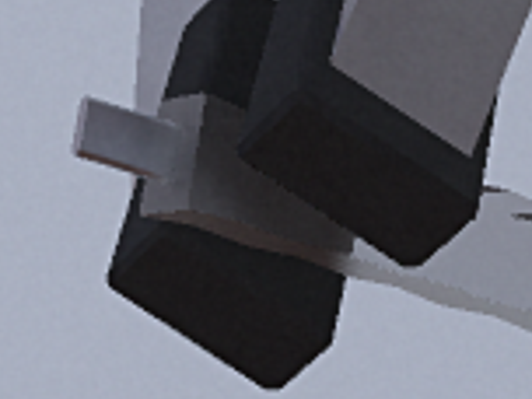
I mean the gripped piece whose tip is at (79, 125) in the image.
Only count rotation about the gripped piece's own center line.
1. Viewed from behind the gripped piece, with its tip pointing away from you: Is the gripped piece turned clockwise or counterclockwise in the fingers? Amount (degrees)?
counterclockwise, 32°
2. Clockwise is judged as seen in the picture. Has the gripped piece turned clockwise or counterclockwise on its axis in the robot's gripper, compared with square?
clockwise
